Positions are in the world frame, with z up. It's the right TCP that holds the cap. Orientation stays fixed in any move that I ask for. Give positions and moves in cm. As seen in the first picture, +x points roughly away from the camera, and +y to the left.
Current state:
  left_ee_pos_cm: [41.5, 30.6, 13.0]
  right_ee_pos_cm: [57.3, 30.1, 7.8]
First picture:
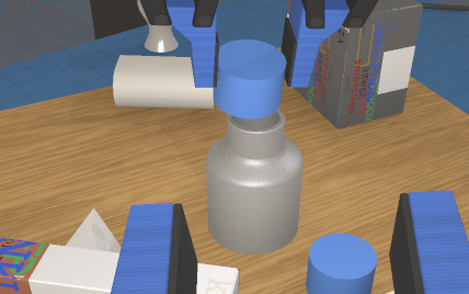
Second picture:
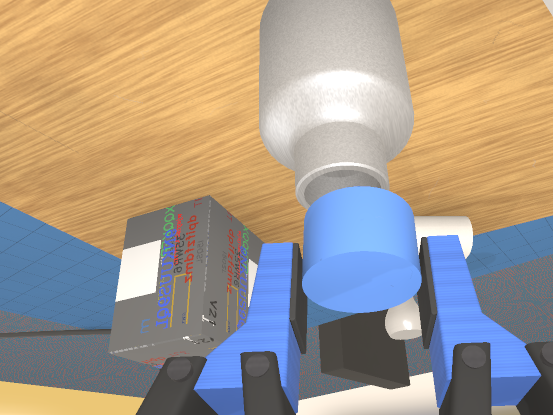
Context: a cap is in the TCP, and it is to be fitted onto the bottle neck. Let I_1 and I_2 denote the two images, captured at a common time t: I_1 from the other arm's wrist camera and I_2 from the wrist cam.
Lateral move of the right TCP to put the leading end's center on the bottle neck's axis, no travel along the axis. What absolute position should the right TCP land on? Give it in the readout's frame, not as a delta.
[57.0, 29.7, 7.8]
